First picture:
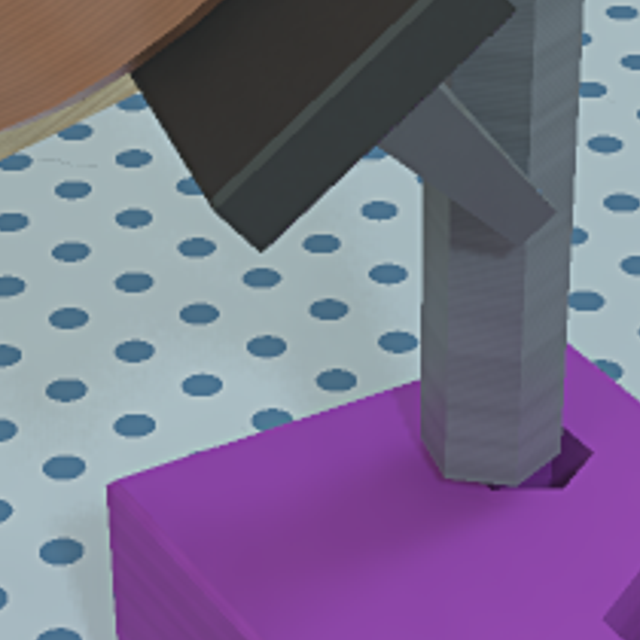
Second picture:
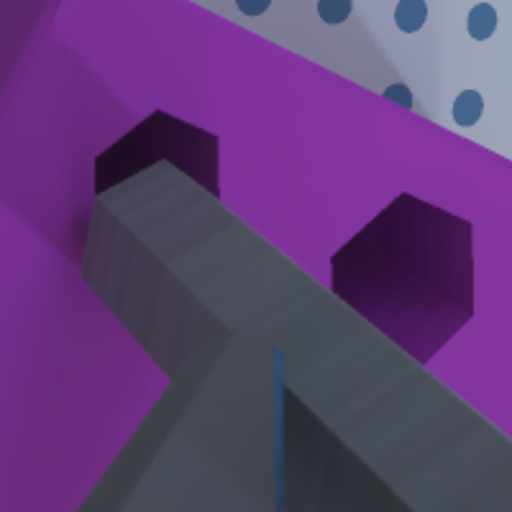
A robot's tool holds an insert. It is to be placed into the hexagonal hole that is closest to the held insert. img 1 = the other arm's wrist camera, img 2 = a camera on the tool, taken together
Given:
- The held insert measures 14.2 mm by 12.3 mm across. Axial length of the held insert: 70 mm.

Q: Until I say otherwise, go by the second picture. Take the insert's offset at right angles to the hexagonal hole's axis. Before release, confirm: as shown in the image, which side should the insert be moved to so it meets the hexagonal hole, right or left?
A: Right
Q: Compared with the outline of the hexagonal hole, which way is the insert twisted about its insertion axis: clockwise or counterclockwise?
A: It's twisted clockwise.
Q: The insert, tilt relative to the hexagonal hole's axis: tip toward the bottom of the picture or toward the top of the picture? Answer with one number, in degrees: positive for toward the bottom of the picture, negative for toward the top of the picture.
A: -2.9
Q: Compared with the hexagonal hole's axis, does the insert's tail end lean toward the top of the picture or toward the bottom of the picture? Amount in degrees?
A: down, 2.9°
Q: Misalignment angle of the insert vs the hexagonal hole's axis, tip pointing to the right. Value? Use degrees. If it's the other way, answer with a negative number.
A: -1.2
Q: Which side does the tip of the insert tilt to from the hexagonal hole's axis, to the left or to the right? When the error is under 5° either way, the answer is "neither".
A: neither
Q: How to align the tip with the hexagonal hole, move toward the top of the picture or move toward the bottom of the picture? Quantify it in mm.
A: up, 3.6 mm
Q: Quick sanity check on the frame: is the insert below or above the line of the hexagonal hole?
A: Below
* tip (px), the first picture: [490, 444]
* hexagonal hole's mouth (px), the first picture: [522, 453]
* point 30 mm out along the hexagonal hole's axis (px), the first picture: [534, 191]
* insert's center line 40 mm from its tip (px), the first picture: [500, 93]
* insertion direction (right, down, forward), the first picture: [-0.01, 0.78, 0.62]
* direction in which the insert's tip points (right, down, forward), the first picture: [0.00, 0.75, 0.66]
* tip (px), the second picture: [149, 235]
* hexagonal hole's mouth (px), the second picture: [158, 185]
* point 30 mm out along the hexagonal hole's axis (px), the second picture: [314, 308]
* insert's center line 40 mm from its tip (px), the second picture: [394, 470]
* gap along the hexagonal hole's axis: 2.6 mm
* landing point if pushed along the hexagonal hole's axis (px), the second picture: [139, 226]
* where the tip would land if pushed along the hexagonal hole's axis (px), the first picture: [489, 465]
